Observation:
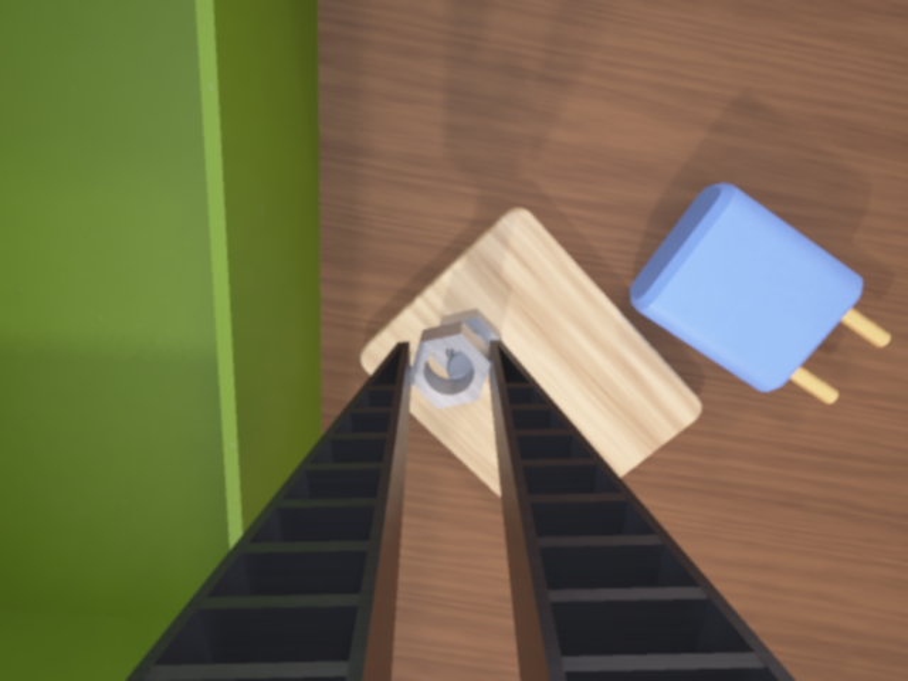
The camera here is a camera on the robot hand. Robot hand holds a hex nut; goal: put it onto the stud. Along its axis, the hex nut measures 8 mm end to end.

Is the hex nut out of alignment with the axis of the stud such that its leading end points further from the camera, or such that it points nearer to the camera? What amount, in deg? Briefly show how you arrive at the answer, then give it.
If it were straight, the hex nut would be seen about 20° from end-on
It's seen about 23° from end-on
Its tail end leans 23 - 20 = 3° further from the camera, so its leading end points nearer to the camera
Answer: Nearer, 3°
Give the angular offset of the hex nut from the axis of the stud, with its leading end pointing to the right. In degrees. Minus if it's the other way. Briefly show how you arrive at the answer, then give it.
Leading end at (451, 356)
10 mm back along its center line: (448, 375)
If it were straight, that would be at (450, 372)
The difference has a component of 1.6 px to the left
At about 4.68 px/mm, that's 1.6 / 4.68 = 0.3 mm
Its tail end leans asin(0.3 / 10) = 2° that way, so its leading end points to the right
Answer: 2
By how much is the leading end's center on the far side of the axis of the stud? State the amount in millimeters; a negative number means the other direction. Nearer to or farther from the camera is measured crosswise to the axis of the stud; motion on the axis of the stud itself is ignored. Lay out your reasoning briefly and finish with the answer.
Leading end at (451, 356), stud at (467, 370)
Gap along the axis ≈ 1.8 mm
Pushed straight on, it lands at (451, 354)
Its miss has a component of 15.8 px nearer to the camera
Scale that way ≈ 4.04 px/mm
Offset = 15.8 / 4.04 = 3.9 mm
Answer: -3.9
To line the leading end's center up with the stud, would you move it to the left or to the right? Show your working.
Leading end at (451, 356), stud at (467, 370)
Gap along the axis ≈ 1.8 mm
Pushed straight on, it lands at (451, 354)
Its miss has a component of 16.7 px to the left
Scale that way ≈ 4.31 px/mm
Offset = 16.7 / 4.31 = 3.9 mm
Answer: Right
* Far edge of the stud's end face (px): (467, 389)
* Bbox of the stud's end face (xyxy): [447, 351, 488, 389]
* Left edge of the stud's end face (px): (447, 369)
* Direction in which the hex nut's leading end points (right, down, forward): [0.05, -0.36, 0.93]
